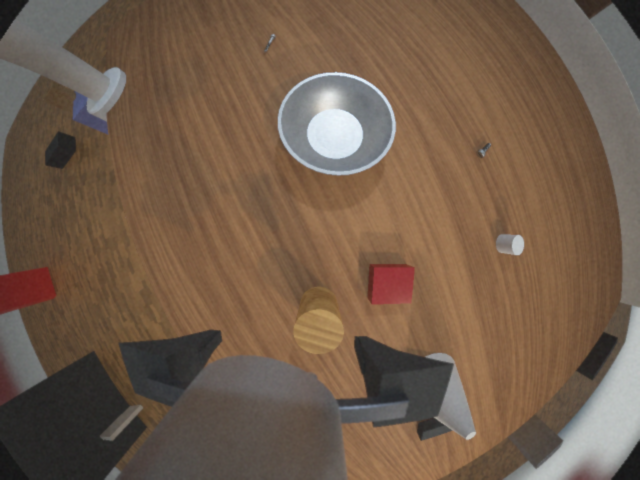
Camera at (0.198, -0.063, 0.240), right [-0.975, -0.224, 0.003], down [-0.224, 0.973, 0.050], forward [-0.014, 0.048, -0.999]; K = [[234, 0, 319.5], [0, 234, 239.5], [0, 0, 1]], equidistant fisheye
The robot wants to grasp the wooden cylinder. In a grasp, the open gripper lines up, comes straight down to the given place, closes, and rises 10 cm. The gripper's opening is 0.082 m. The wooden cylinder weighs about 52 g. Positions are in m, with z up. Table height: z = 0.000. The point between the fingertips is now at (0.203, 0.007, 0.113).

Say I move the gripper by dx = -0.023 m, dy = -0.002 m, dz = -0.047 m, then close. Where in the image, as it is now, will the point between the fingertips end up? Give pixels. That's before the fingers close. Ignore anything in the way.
(322, 318)

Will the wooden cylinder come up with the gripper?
Yes
